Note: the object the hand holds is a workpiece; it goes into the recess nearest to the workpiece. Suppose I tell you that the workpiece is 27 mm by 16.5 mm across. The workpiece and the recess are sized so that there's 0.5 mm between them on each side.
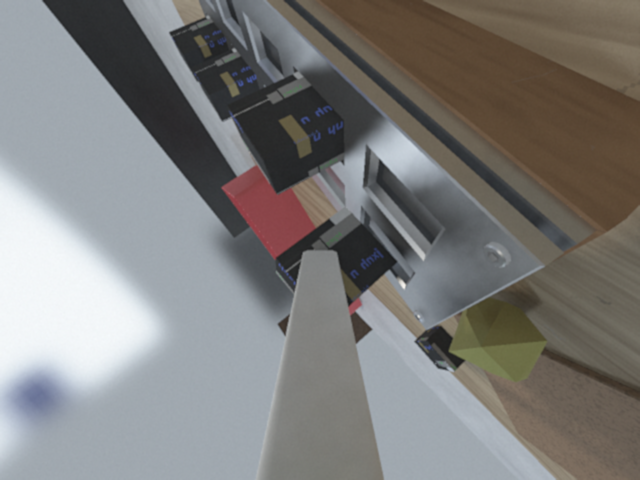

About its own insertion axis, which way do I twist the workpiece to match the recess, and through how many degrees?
Counterclockwise, through 10 degrees.

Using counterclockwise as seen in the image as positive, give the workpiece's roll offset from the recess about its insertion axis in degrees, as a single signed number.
-10

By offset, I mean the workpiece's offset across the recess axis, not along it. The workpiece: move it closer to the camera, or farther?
Closer

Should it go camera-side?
Yes.

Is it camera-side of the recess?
No.

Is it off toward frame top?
Yes

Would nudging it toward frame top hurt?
Yes

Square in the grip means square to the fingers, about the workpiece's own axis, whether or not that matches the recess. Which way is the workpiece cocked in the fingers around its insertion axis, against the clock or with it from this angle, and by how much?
With the clock, 10°

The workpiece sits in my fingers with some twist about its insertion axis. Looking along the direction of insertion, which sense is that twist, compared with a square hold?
Clockwise

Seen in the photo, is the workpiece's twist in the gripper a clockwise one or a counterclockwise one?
It's a clockwise twist.

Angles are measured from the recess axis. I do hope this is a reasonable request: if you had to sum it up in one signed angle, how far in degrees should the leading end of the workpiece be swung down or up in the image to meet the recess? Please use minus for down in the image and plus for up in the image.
-8°

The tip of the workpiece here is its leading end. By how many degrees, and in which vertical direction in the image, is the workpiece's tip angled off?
8° up

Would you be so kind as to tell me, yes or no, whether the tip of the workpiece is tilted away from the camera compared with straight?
Yes

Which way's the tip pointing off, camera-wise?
Away from the camera.

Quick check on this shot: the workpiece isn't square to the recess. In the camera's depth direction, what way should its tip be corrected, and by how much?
Toward the camera, 11°
